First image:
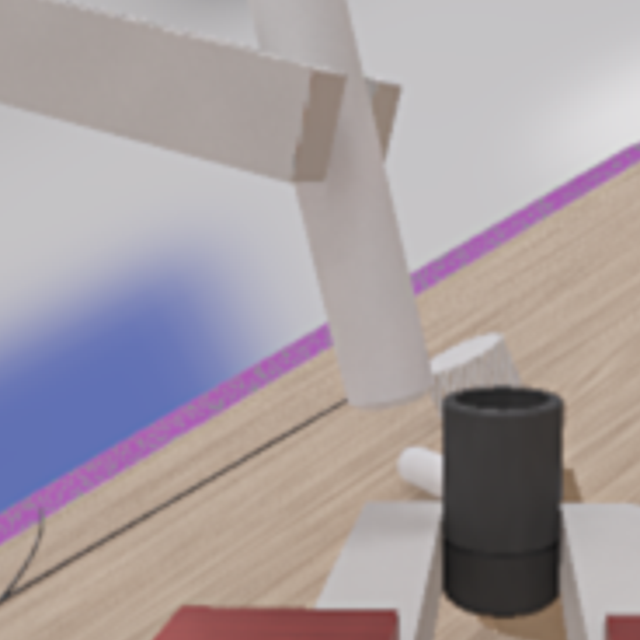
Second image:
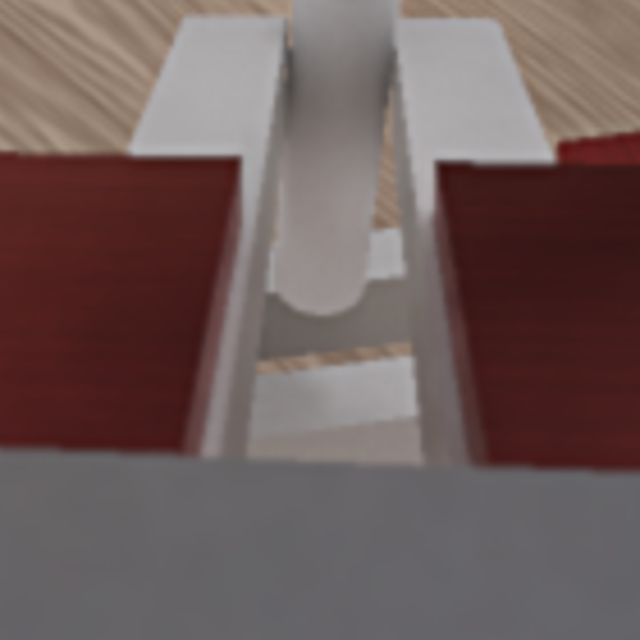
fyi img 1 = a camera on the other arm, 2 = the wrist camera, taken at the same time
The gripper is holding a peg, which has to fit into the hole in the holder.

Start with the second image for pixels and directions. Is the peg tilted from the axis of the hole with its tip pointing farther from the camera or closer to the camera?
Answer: farther
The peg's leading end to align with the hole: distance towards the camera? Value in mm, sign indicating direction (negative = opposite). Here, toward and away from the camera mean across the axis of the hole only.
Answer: -12
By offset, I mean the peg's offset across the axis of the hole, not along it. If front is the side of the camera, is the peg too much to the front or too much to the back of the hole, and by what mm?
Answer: Too much to the front, 12 mm.
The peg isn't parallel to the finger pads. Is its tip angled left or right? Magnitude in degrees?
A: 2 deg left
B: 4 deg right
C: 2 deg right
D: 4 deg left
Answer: D
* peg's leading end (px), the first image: (393, 401)
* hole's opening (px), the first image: (502, 398)
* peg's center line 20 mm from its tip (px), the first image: (357, 252)
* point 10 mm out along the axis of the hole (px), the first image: (503, 330)
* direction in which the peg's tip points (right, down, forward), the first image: [0.23, 0.94, 0.25]
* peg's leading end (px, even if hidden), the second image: (318, 285)
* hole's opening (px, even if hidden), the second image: (181, 248)
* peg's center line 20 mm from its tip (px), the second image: (328, 178)
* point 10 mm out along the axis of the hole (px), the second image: (182, 187)
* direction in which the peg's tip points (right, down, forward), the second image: [-0.01, 0.75, 0.66]
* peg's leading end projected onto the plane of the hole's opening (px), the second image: (317, 306)
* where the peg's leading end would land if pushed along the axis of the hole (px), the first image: (393, 426)
